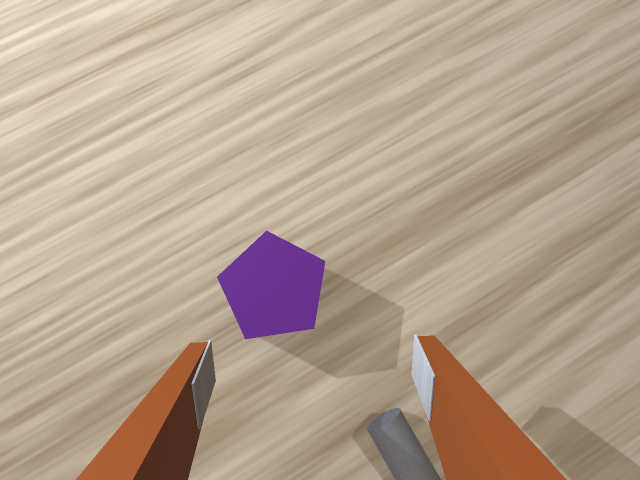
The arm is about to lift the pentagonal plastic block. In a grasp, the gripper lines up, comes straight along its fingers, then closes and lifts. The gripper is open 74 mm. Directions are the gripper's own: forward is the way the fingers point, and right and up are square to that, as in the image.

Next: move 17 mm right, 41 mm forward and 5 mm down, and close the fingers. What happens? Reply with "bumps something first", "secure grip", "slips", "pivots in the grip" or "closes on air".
bumps something first
